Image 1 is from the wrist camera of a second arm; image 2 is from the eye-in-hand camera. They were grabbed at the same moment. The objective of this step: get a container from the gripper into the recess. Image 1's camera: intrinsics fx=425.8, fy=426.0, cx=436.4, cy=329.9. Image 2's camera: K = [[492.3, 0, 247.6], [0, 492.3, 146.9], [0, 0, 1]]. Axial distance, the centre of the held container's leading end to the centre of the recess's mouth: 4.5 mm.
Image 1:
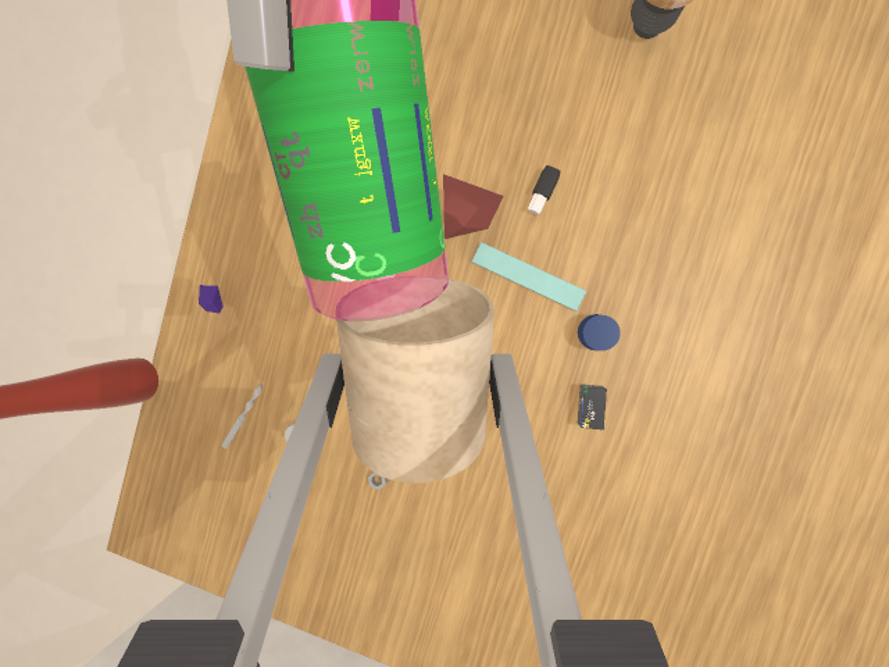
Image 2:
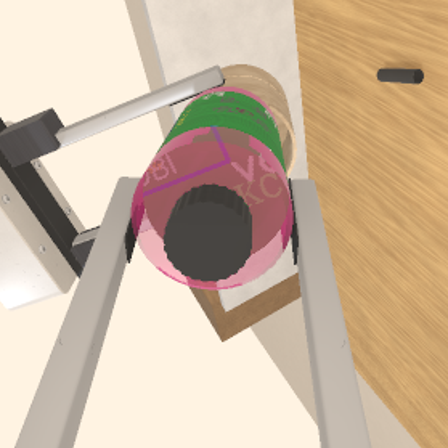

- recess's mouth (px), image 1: [415, 305]
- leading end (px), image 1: [381, 293]
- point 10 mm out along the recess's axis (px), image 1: [414, 277]
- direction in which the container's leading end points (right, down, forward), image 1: [0.12, 0.89, 0.45]
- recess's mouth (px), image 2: [239, 151]
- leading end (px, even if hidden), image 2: [227, 136]
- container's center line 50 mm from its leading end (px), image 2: [220, 174]
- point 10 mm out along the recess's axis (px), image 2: [238, 161]
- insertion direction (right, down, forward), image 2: [0.00, -0.41, 0.91]
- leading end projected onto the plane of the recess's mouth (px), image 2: [228, 132]
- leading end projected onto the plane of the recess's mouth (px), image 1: [382, 306]
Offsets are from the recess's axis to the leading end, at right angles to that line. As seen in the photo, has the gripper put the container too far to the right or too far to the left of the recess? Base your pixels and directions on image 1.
It has put it too far to the left.
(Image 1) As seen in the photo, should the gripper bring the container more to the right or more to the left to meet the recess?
It should bring it more to the right.
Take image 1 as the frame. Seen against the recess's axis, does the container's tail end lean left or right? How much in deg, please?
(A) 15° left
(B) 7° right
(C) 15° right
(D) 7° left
D
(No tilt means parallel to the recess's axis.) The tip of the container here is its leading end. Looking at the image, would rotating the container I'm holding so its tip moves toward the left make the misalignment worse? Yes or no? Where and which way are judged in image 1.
No
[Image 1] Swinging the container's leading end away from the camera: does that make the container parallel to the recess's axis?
yes
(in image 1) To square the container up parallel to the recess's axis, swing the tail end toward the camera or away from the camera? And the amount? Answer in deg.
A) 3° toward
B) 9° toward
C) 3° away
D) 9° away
A
